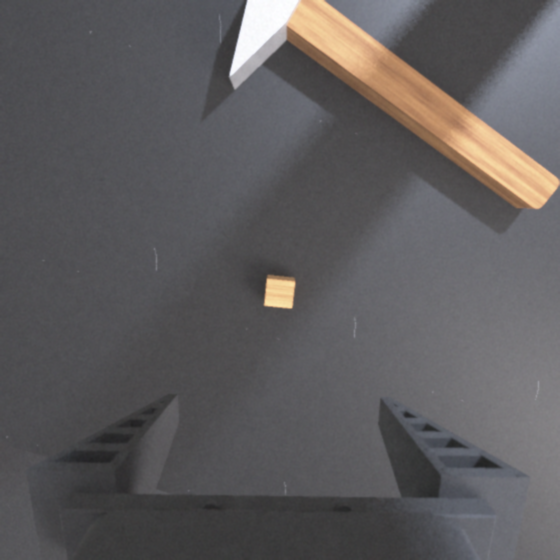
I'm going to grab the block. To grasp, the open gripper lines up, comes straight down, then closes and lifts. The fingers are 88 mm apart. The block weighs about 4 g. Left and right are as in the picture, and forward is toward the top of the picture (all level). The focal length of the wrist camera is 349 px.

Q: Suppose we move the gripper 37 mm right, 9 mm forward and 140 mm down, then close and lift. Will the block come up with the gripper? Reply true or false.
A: false

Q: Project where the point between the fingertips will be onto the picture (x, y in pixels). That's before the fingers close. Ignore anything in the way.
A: (324, 300)

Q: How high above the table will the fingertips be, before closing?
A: 5 mm
